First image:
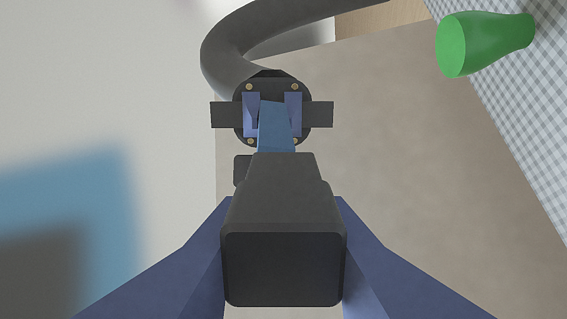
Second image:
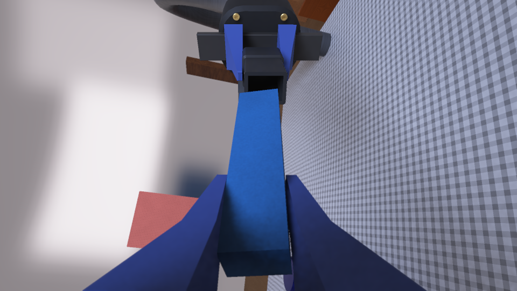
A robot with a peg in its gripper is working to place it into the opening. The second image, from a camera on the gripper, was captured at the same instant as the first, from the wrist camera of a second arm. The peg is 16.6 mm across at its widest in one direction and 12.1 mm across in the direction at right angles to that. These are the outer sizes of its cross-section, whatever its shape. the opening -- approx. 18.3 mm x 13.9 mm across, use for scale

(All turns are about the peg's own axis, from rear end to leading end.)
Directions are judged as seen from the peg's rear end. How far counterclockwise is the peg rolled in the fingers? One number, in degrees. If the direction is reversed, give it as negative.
8
